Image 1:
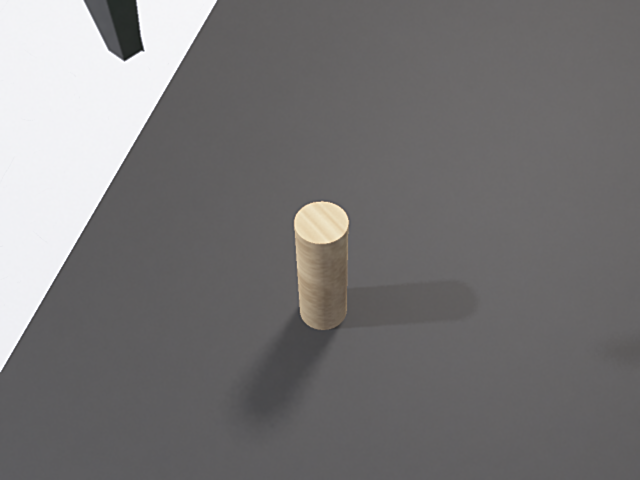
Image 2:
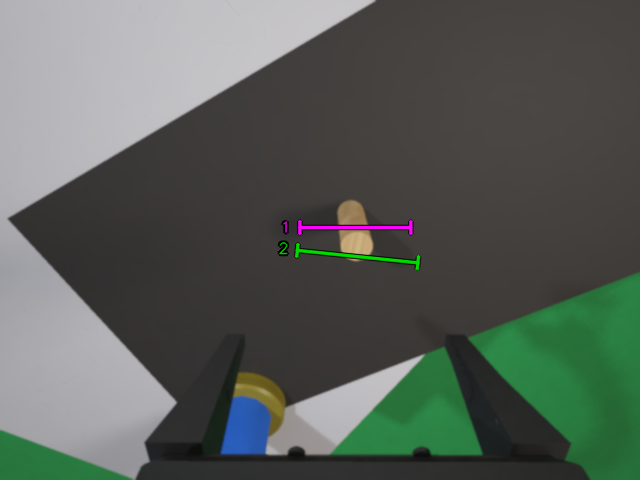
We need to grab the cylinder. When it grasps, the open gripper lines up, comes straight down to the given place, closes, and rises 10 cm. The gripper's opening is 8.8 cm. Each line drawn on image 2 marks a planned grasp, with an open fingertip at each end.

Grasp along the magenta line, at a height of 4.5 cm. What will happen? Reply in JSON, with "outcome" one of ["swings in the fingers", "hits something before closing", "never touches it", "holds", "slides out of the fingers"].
{"outcome": "holds"}
